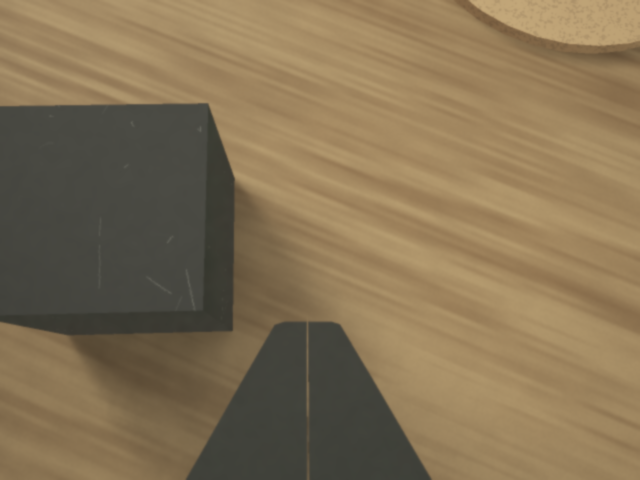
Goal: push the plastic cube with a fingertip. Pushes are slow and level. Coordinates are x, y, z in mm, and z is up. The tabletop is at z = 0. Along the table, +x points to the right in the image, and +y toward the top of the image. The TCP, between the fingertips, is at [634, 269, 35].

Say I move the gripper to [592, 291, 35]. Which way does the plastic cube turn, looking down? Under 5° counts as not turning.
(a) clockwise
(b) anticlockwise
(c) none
a
